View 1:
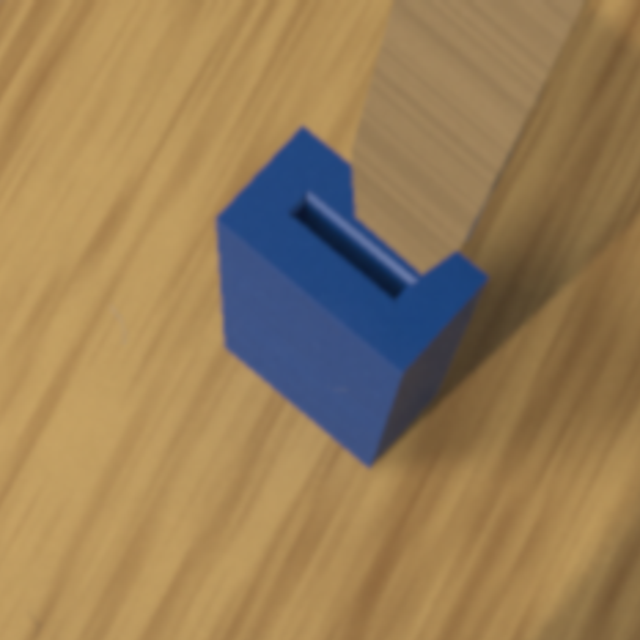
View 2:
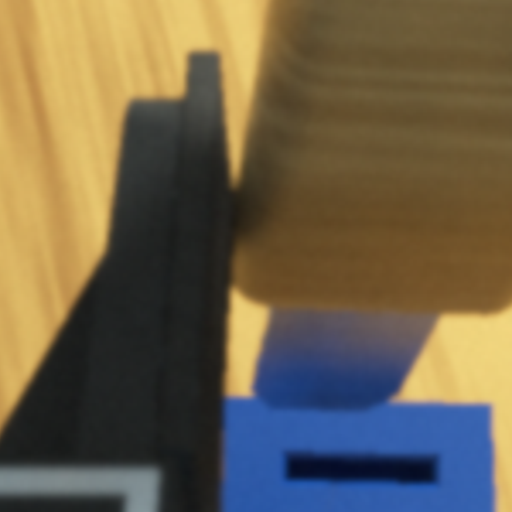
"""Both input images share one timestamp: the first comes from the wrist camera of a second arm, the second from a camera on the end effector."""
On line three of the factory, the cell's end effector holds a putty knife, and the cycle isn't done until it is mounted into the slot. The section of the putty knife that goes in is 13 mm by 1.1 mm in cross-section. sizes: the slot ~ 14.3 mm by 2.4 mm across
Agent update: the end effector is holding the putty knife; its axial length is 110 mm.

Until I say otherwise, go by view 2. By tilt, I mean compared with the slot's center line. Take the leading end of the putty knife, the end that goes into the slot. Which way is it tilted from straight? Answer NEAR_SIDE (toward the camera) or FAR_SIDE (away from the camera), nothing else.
FAR_SIDE
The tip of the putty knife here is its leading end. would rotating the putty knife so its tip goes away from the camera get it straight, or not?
no
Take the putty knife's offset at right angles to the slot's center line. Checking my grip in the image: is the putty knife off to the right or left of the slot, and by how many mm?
Left, 5.9 mm
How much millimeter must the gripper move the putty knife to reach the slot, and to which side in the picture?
5.9 mm to the right
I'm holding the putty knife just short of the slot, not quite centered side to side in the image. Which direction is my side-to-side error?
Leftward.
